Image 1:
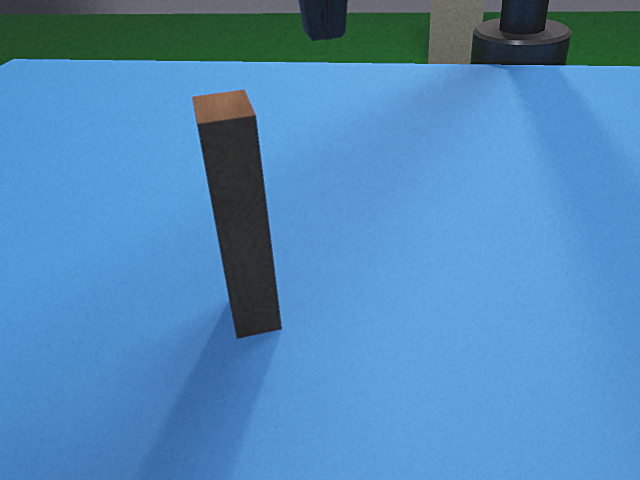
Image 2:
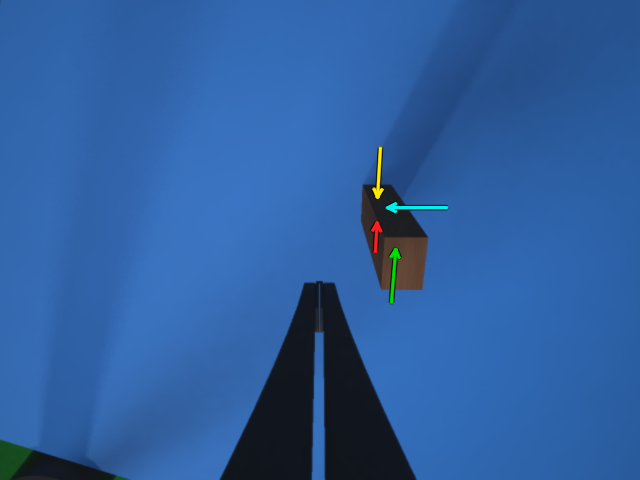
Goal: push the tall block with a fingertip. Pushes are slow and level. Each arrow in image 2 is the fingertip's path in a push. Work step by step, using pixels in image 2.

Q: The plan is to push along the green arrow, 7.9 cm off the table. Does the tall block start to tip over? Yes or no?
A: Center of mass: [387, 227]
Path: [391, 302] to [395, 249]
The push is 7.9 cm up, and the edge of the base is 1.4 cm past the center of mass.
Tipping takes table friction over about 0.2, and most tables have more.
Answer: Yes
